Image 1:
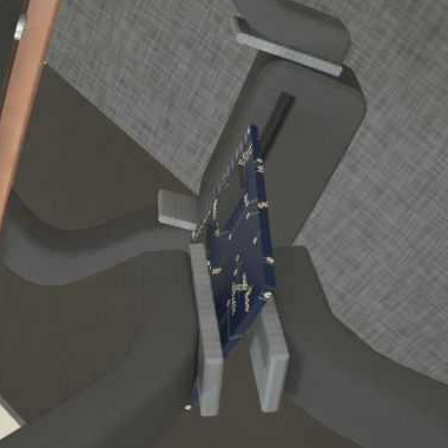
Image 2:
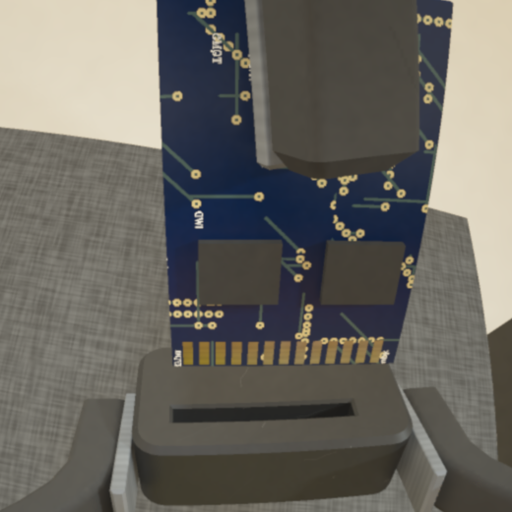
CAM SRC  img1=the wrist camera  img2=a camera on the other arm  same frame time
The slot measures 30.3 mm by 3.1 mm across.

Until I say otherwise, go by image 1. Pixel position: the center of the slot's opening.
[261, 152]
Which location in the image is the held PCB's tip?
[222, 184]
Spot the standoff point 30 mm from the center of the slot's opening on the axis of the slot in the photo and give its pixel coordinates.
[263, 231]
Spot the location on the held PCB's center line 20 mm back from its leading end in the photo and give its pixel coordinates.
[222, 248]
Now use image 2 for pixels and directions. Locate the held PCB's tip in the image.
[285, 362]
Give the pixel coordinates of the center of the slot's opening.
[265, 411]
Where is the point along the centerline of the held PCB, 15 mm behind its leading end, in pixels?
[295, 258]
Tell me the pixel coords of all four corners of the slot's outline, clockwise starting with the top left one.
[172, 406], [351, 400], [355, 413], [172, 420]
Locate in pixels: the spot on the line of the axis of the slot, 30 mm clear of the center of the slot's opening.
[280, 252]
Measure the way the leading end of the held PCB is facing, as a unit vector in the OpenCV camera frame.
[0.01, 0.84, 0.54]
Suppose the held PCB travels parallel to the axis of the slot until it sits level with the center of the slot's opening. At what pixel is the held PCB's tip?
[273, 451]
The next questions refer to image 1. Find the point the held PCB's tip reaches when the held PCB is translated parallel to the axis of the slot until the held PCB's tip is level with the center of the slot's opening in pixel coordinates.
[226, 140]
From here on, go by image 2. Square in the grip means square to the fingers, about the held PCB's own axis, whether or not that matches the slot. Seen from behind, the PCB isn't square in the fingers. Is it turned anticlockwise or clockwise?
clockwise
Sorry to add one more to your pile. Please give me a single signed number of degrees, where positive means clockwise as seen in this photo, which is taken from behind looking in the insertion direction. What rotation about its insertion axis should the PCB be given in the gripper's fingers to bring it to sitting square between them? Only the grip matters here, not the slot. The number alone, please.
-21
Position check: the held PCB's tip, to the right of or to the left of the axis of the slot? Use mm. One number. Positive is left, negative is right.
-2
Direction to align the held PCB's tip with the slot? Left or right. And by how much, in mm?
Left, 2 mm
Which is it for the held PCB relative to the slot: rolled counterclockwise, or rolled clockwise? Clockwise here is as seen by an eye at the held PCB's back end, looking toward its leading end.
Clockwise
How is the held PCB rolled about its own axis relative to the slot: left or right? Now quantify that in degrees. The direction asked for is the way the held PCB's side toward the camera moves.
Left, 2°
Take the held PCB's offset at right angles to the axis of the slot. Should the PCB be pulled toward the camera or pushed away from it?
pushed
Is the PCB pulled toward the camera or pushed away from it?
pulled
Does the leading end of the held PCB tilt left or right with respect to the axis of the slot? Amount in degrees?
Right, 1°
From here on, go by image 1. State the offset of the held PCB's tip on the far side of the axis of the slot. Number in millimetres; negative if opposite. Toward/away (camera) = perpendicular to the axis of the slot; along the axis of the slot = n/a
-3
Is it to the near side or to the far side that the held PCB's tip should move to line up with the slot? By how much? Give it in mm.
Far side, 3 mm
